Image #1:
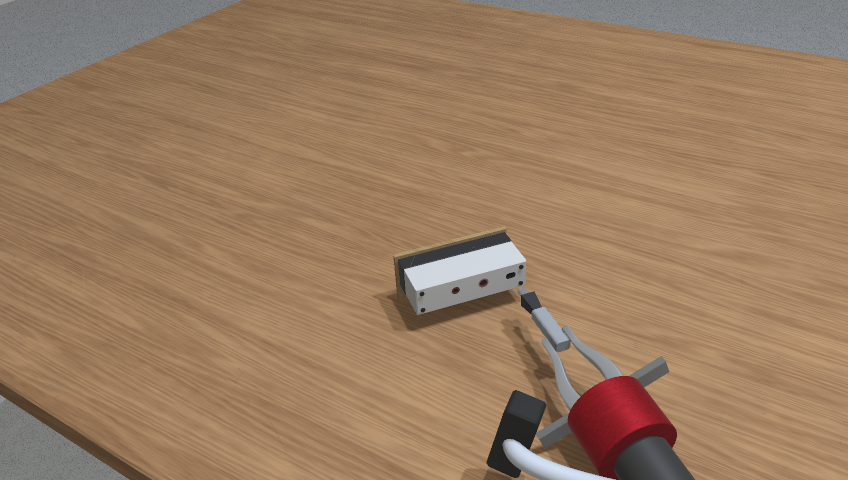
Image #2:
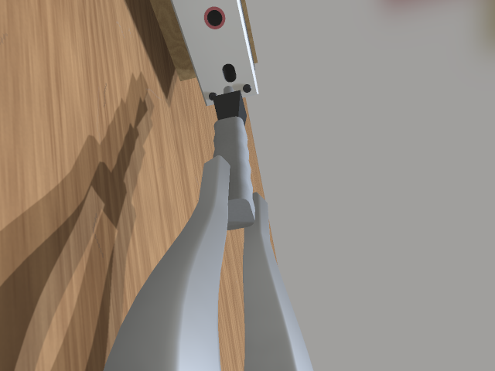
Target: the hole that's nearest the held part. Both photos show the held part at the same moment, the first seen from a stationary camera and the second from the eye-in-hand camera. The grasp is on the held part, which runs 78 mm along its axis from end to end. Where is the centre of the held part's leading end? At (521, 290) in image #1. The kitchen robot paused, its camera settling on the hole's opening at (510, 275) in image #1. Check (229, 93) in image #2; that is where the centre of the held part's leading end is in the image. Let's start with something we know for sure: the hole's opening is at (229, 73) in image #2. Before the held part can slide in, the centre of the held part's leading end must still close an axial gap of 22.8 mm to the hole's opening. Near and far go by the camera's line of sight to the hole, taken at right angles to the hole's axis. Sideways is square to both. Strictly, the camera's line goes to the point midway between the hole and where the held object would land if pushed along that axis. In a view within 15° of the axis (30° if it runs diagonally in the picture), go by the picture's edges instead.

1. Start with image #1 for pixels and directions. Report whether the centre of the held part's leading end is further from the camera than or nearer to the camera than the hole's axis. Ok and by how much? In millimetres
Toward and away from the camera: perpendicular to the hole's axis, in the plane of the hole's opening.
0 mm
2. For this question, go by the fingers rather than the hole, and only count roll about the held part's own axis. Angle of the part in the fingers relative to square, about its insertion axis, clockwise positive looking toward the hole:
+23.9°
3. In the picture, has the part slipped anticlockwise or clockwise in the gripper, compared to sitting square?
clockwise
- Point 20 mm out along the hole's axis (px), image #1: (520, 288)
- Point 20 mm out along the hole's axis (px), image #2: (230, 90)
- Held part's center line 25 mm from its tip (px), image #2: (230, 121)
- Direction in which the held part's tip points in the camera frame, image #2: [-0.06, -0.67, 0.74]
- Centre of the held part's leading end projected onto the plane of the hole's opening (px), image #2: (228, 73)
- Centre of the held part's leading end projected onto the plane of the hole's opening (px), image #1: (510, 275)
